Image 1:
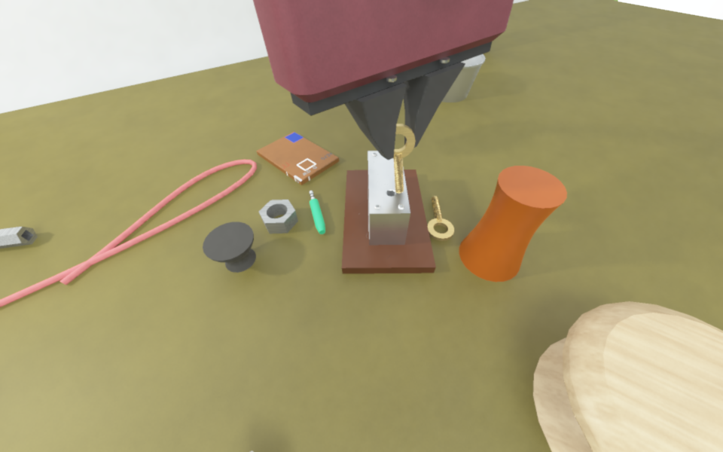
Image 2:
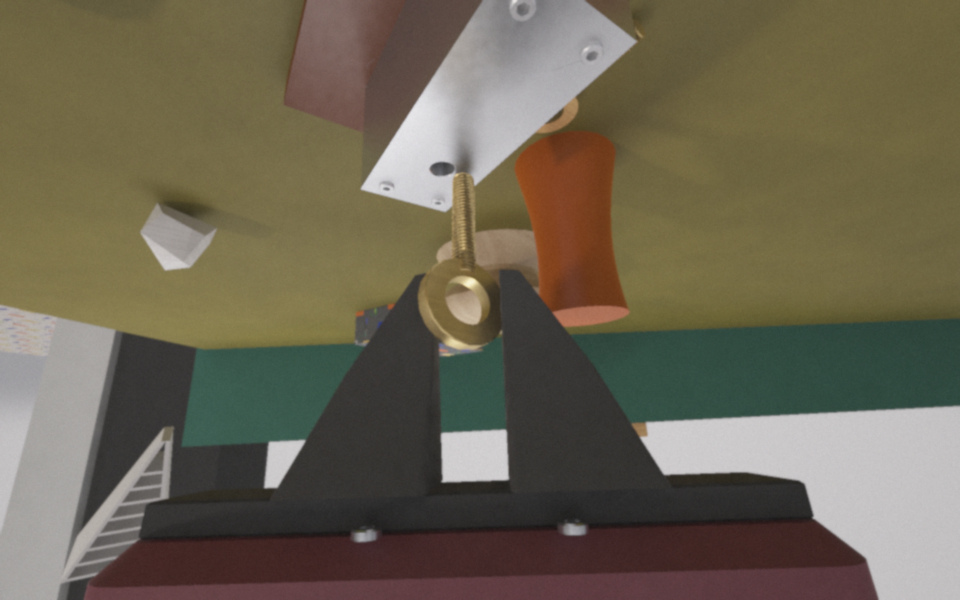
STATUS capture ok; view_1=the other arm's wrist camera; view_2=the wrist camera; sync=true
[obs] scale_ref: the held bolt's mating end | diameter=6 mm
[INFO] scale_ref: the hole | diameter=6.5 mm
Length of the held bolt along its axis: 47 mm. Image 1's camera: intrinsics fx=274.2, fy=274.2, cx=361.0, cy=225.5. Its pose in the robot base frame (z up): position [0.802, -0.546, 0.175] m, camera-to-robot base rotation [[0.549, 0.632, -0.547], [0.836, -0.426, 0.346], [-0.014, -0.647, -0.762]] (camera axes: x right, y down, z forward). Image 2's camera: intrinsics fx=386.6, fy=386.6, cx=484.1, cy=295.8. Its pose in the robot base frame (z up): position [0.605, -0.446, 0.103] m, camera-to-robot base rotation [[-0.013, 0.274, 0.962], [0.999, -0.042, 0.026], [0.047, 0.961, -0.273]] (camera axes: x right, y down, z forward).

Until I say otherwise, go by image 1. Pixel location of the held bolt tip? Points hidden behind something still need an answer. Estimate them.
(399, 190)

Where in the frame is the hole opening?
(390, 193)

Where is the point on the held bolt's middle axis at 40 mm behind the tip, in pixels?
(397, 136)

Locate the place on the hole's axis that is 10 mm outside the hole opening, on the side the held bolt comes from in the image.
(391, 182)

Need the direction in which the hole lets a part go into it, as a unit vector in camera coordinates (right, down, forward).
[0.01, 0.65, 0.76]

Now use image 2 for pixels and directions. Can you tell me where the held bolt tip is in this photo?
(463, 179)

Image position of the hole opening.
(442, 169)

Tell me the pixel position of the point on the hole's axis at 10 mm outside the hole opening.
(443, 203)

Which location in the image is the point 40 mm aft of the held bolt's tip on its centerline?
(464, 317)

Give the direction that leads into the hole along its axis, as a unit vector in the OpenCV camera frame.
[-0.05, -0.96, 0.27]

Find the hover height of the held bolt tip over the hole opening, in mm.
1.5 mm

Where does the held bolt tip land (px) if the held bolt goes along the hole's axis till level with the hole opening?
(463, 175)

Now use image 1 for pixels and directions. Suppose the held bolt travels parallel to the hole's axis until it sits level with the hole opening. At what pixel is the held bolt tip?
(399, 192)

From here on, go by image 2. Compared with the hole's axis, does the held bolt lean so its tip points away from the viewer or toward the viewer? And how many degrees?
away, 10°

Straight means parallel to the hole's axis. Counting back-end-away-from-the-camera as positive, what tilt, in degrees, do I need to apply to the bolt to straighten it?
10 degrees

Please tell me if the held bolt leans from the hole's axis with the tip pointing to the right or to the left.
right

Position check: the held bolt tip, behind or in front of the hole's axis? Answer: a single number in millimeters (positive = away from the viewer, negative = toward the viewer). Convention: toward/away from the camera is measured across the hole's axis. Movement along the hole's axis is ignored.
2.6

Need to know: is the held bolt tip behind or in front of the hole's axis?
behind

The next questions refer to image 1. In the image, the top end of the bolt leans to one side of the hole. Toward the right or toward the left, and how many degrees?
Toward the left, 8°

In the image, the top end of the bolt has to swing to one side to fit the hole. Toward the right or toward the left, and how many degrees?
Toward the right, 8°

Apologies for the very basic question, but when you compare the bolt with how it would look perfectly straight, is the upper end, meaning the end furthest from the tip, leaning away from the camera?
Yes

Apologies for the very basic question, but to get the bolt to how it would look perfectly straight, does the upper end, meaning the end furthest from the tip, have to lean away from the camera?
No
